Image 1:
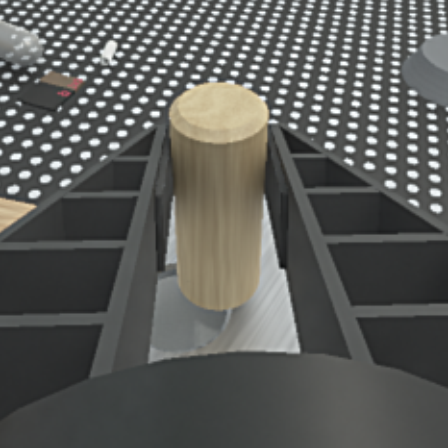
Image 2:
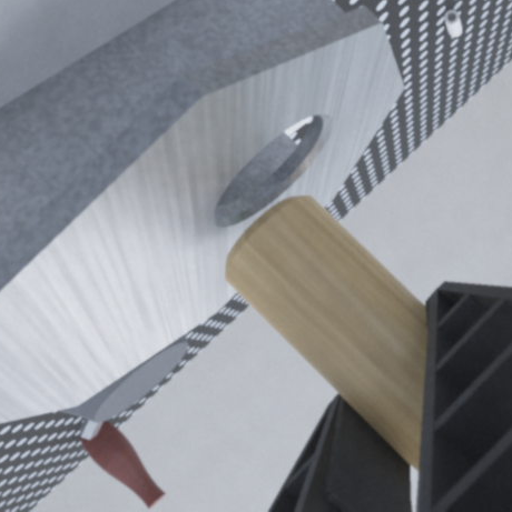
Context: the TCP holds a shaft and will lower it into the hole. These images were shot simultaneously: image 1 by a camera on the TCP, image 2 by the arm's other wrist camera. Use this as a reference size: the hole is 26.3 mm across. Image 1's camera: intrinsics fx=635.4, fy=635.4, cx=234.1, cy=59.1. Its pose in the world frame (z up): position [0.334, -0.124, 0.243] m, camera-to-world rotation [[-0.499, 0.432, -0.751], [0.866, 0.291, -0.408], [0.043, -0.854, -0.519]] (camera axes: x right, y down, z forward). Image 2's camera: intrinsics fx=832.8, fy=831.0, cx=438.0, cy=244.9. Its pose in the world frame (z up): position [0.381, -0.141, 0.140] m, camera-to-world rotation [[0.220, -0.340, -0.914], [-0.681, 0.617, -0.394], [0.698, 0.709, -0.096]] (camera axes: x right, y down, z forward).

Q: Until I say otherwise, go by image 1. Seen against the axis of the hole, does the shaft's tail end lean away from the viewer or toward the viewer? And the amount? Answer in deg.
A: 0°
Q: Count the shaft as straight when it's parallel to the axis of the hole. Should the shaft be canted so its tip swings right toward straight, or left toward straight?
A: Left
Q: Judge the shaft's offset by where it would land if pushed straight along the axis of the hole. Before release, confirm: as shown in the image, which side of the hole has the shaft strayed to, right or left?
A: Right
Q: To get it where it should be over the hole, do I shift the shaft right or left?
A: left
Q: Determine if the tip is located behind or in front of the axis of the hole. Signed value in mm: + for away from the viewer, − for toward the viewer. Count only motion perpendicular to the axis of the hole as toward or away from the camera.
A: 4
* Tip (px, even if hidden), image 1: [218, 279]
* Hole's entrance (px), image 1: [179, 304]
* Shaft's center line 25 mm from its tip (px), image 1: [218, 213]
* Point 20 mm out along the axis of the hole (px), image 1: [178, 253]
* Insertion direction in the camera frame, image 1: [-0.04, 0.85, 0.52]
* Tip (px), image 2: [262, 231]
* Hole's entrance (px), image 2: [275, 171]
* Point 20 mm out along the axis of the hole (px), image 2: [350, 249]
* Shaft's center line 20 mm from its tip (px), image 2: [337, 305]
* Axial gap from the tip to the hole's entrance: 5 mm
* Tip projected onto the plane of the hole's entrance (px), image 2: [245, 213]
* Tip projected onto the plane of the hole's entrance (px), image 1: [218, 291]
